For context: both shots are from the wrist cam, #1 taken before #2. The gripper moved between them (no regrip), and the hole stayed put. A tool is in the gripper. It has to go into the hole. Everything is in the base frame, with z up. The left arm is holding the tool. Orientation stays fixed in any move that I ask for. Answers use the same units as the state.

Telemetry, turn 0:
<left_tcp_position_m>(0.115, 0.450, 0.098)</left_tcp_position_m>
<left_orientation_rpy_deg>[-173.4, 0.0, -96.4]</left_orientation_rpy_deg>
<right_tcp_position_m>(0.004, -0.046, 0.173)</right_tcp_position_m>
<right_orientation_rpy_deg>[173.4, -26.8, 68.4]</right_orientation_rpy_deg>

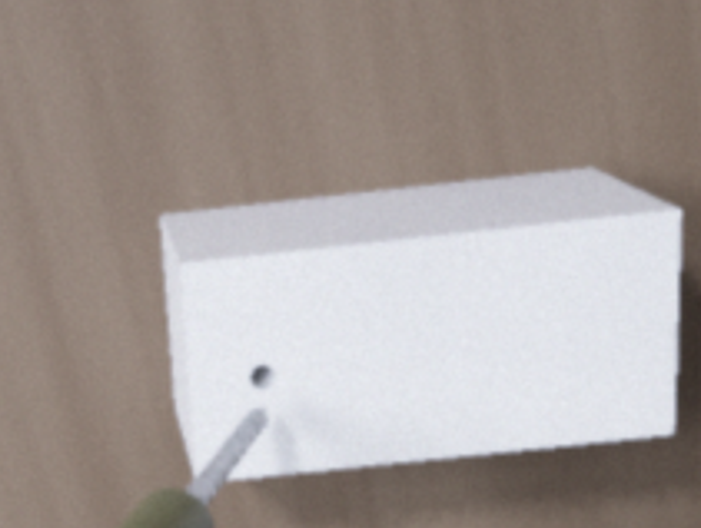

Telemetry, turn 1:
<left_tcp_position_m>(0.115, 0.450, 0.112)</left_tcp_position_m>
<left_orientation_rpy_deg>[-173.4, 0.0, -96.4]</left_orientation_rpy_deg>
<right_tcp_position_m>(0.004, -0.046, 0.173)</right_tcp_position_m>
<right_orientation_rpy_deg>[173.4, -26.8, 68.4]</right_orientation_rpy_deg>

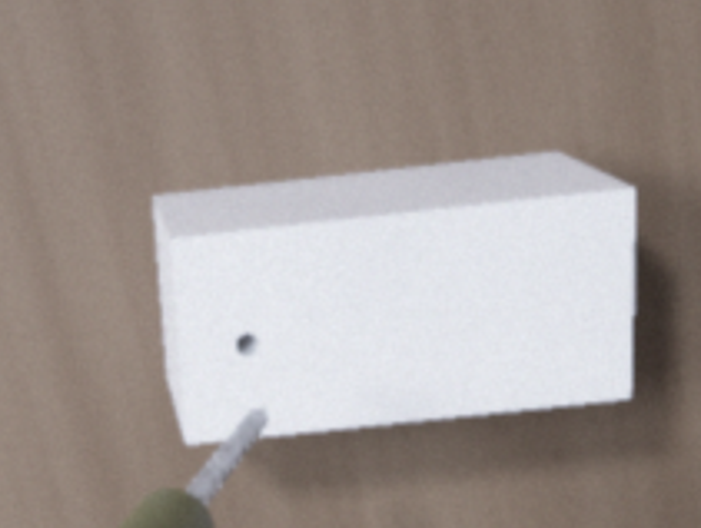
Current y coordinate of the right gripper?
-0.046 m
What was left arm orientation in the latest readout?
[-173.4, 0.0, -96.4]
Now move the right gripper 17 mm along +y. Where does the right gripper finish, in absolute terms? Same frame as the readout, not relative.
(0.004, -0.029, 0.173)
